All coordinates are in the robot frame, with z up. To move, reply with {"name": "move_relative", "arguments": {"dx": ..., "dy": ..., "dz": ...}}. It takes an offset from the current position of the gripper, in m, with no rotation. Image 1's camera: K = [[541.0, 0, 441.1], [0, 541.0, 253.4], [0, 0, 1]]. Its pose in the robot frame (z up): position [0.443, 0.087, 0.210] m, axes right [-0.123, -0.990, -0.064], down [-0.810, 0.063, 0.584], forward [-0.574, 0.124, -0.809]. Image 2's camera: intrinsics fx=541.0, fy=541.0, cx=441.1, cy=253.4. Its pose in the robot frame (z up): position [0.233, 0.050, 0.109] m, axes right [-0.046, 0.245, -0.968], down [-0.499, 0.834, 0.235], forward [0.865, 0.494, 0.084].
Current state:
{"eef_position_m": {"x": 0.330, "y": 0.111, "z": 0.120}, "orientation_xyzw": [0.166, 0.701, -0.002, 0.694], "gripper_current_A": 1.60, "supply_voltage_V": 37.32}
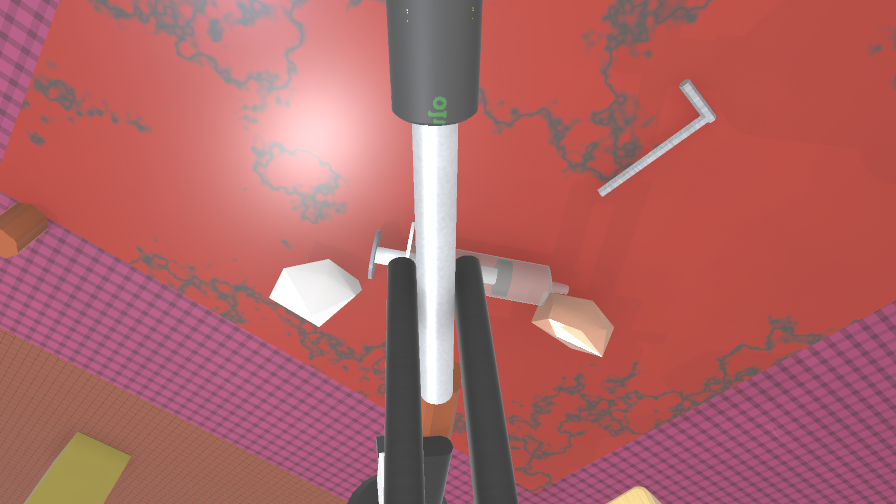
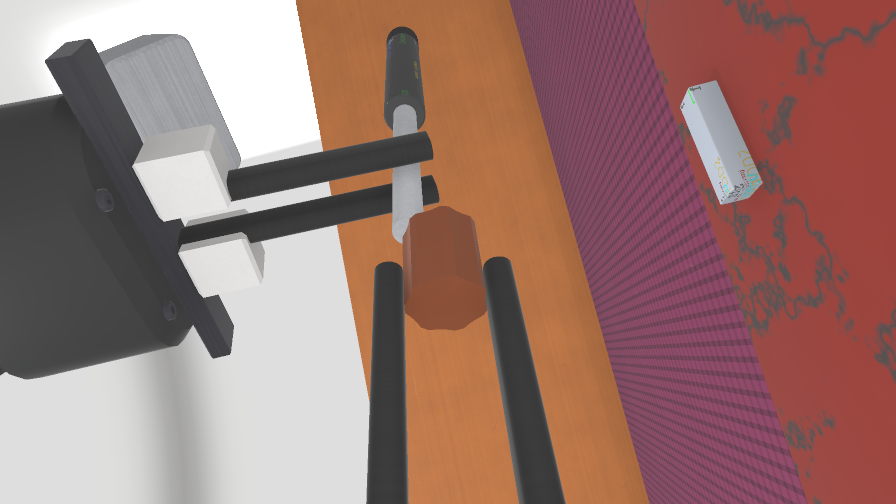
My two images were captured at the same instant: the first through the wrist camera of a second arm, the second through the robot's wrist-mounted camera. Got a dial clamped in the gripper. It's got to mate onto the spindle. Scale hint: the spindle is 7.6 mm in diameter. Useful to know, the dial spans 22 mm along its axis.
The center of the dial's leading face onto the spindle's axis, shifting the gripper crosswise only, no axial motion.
{"name": "move_relative", "arguments": {"dx": 0.000, "dy": -0.002, "dz": 0.007}}
